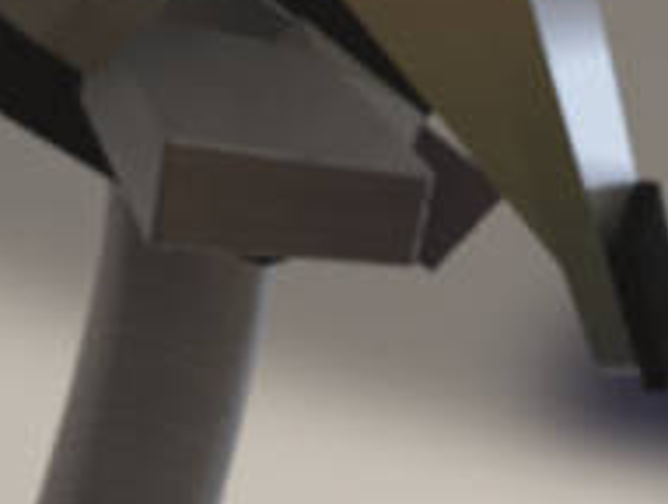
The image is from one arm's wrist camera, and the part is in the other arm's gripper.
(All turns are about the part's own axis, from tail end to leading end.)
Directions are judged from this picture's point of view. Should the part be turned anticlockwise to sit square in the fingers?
No
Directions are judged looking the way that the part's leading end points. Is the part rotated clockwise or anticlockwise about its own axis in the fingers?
Clockwise
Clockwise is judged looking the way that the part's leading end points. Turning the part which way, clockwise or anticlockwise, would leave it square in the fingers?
Anticlockwise
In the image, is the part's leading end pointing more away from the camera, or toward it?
Toward
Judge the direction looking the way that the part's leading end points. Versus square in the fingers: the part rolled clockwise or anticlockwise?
Clockwise
